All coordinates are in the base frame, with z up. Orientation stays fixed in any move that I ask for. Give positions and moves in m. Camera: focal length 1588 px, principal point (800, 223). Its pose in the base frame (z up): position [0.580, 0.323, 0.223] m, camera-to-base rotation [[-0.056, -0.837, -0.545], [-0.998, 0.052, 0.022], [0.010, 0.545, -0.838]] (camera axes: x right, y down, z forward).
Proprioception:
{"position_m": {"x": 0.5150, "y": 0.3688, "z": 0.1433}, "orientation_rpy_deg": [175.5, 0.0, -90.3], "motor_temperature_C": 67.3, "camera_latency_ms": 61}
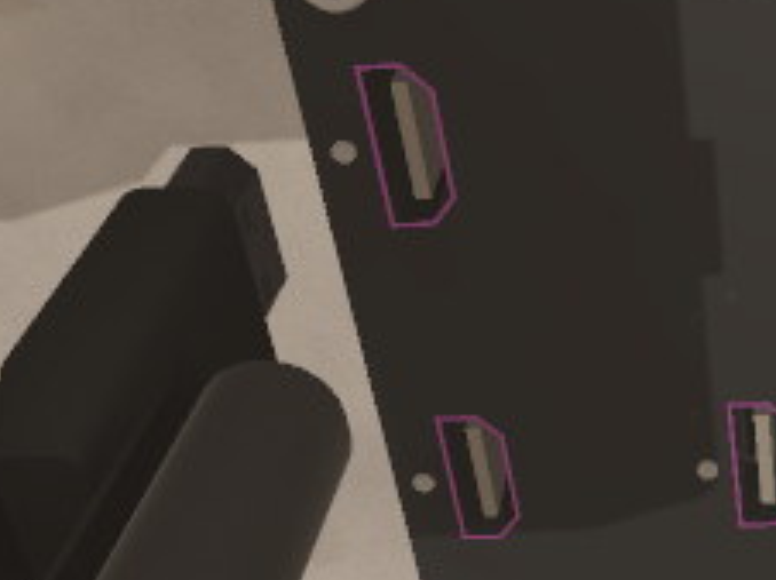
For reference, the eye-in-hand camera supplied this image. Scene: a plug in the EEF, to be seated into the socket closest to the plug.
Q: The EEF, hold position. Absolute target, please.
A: {"x": 0.5150, "y": 0.3688, "z": 0.1433}
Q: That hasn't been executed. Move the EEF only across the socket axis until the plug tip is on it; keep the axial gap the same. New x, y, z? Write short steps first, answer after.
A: Now at {"x": 0.5150, "y": 0.3688, "z": 0.1433}
Move by {"x": -0.0008, "y": -0.0101, "z": 0.0000}
x: 0.5150 - 0.0008 = 0.5142
y: 0.3688 - 0.0101 = 0.3587
z: 0.1433 + 0.0000 = 0.1433
Answer: {"x": 0.5142, "y": 0.3587, "z": 0.1433}
